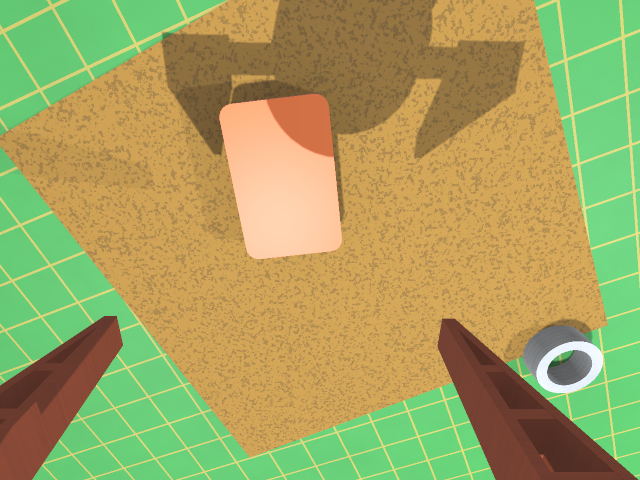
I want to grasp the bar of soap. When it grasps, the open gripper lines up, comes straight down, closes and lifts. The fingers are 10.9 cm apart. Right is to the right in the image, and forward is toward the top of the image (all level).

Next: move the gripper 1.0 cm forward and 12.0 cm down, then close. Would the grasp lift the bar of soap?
Yes.
